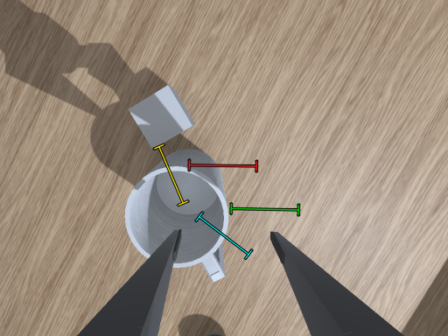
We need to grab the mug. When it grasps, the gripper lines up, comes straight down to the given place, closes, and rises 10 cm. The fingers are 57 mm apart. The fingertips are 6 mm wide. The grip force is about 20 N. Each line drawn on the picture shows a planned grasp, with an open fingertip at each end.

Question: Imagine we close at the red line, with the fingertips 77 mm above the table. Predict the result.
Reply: A finger hits the mug on the way in.
